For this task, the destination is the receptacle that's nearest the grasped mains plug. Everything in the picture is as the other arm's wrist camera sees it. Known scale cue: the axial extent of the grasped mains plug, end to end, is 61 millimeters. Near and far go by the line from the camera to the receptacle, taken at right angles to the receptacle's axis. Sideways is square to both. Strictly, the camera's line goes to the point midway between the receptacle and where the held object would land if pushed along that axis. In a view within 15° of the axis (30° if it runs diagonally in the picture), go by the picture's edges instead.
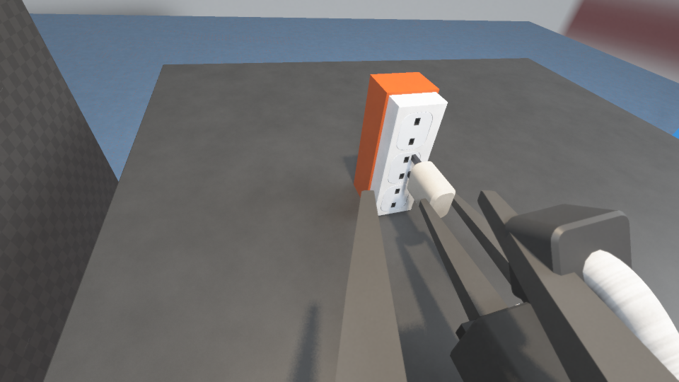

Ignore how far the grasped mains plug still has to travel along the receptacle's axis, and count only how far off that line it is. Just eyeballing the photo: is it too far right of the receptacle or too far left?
It's too far right.

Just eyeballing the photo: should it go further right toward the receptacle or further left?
It should go further left.
